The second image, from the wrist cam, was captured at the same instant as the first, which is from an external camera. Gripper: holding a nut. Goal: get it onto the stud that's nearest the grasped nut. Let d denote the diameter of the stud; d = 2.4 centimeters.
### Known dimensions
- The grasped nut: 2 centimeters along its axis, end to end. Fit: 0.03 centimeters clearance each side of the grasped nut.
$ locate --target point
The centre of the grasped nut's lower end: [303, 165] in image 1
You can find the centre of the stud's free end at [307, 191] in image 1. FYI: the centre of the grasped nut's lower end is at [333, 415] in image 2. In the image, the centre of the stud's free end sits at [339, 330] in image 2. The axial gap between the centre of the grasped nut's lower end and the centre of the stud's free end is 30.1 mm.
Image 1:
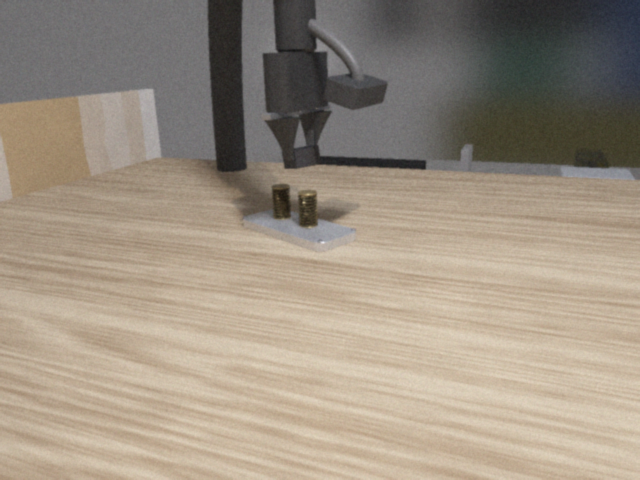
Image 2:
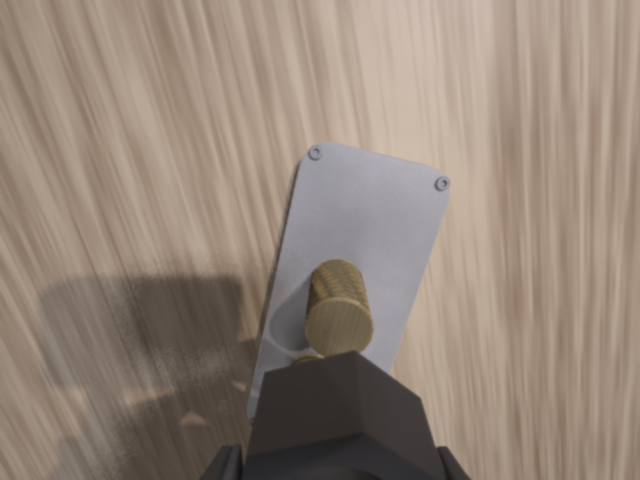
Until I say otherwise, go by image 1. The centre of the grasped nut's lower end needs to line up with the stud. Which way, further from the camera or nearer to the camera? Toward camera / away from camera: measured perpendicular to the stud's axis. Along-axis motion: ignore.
Nearer
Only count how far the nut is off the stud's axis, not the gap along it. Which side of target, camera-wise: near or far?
Far.
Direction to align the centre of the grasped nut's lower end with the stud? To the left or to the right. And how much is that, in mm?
Right, 4.0 mm
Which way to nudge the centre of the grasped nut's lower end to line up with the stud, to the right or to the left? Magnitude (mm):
Right, 4.0 mm
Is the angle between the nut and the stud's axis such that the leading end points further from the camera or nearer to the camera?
Nearer
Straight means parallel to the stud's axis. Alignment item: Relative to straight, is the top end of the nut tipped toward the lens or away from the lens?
The top end is tipped 4.6° away from the lens.
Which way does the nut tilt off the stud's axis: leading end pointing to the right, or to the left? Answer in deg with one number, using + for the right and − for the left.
7.2
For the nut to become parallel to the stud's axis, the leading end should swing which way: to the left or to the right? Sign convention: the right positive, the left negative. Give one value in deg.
-7.2
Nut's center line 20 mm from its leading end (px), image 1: [300, 148]
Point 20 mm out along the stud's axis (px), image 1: [306, 175]
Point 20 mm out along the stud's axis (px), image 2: [341, 368]
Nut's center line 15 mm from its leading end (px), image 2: [335, 477]
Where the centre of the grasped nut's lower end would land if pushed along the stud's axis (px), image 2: [332, 347]
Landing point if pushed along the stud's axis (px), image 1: [303, 190]
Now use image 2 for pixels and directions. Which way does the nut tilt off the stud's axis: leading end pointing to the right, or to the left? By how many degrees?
0.0°
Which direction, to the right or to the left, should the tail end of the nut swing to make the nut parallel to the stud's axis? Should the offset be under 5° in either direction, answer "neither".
neither
